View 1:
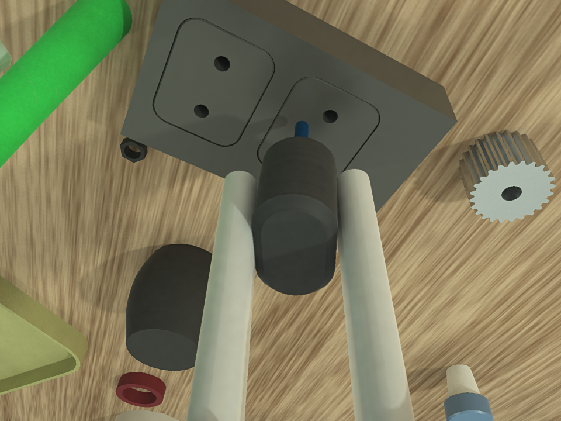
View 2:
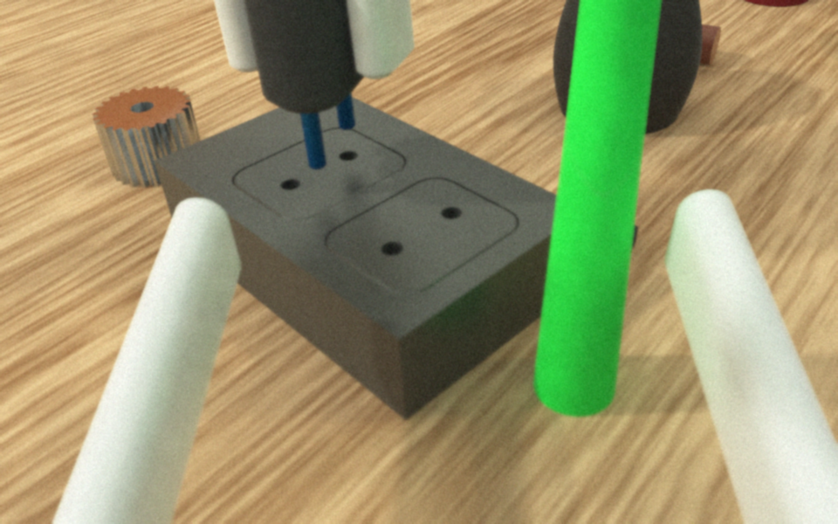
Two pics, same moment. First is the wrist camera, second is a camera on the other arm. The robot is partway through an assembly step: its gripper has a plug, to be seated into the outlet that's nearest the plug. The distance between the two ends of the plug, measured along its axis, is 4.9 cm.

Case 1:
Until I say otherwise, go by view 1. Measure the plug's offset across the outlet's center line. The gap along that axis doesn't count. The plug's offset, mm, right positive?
-4.5 mm
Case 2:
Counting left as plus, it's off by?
4.5 mm
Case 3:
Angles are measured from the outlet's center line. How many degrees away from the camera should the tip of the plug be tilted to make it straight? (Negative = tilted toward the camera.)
-2°
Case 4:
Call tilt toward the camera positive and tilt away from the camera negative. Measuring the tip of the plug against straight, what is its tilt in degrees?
-2°
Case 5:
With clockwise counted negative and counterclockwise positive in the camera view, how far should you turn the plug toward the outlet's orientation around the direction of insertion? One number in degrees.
-28°
